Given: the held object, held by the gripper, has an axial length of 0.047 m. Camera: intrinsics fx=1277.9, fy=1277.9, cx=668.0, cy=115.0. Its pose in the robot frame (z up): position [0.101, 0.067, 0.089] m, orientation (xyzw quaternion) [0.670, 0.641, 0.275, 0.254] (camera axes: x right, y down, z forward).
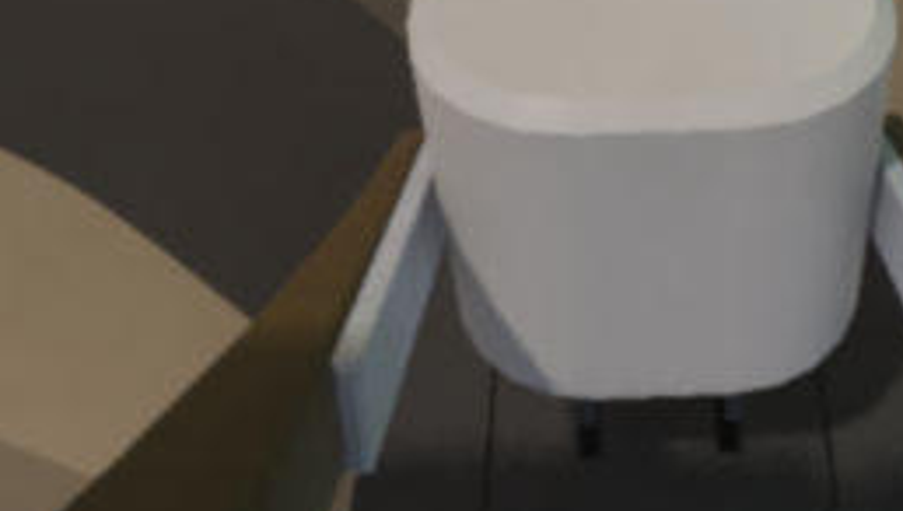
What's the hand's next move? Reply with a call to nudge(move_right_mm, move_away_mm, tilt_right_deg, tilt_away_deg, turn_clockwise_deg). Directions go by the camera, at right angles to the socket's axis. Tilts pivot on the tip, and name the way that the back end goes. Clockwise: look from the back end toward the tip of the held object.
nudge(-0.2, 0.1, 0, 0, 0)

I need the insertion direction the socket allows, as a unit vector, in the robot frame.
[1.00, -0.02, 0.00]

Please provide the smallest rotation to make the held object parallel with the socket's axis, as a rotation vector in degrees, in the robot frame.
[0, 0, 0]
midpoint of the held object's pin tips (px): [660, 394]
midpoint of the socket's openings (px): [658, 422]
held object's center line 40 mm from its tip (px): [652, 57]
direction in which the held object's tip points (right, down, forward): [0.01, 0.72, 0.69]
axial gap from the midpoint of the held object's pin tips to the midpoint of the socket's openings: 4.6 mm
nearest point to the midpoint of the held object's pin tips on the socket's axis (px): [657, 393]
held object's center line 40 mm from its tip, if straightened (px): [654, 57]
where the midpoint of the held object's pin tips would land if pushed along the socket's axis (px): [660, 423]
